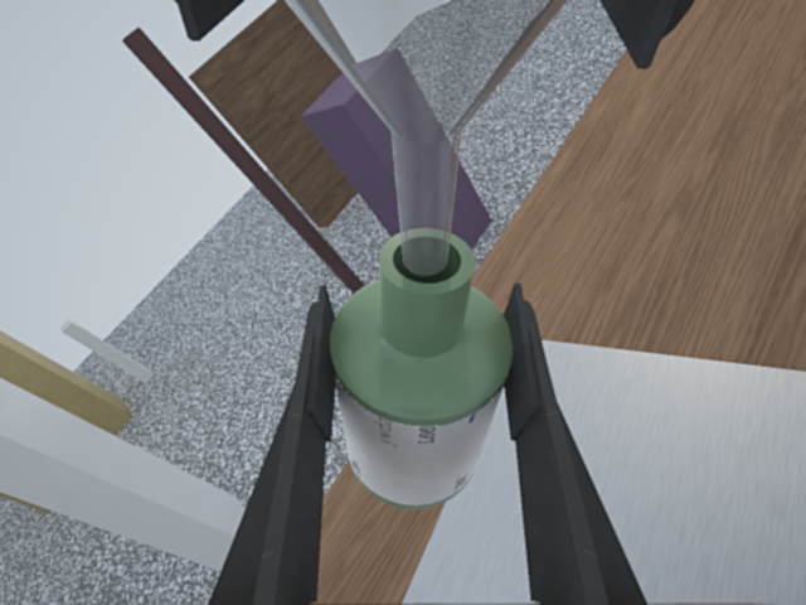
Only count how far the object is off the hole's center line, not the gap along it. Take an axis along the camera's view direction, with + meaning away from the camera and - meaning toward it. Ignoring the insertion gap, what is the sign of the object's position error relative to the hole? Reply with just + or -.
-

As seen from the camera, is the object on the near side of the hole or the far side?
near

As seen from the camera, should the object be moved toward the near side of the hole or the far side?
far

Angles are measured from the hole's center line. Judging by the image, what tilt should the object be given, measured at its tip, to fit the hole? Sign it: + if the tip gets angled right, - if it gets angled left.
-3°

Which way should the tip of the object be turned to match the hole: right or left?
Left
